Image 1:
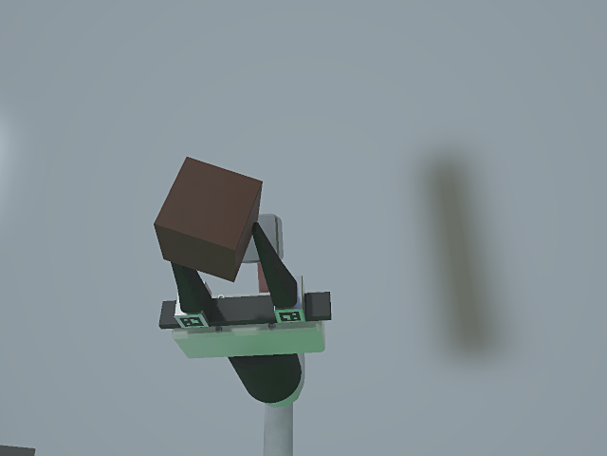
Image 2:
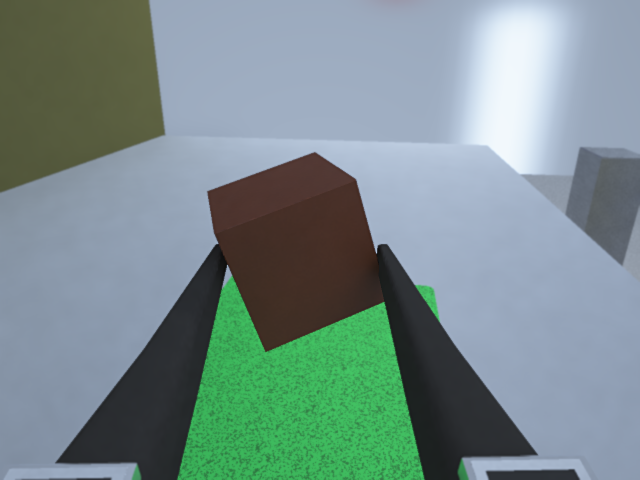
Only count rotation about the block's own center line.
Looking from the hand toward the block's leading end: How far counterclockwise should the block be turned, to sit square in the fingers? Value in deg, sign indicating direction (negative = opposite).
-18
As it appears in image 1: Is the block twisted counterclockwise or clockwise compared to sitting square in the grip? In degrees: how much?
clockwise, 18°
